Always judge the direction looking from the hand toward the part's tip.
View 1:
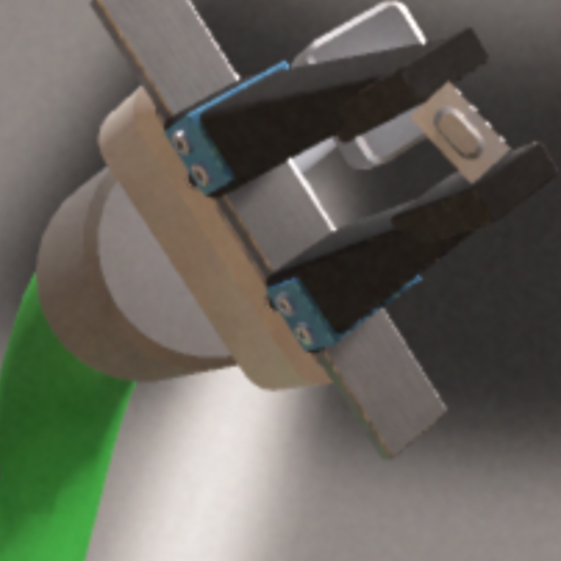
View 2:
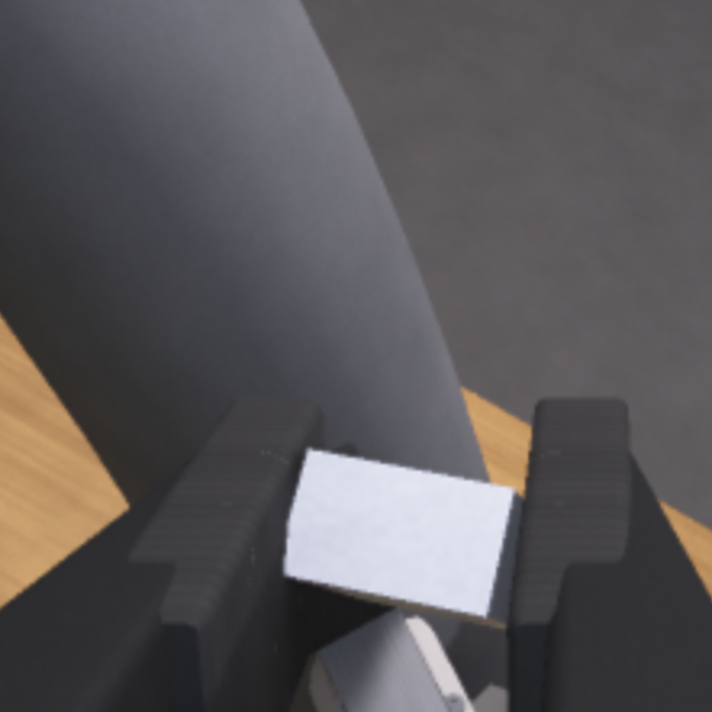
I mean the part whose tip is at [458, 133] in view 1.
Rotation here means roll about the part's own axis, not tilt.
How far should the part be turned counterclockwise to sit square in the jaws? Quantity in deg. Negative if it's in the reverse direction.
+11
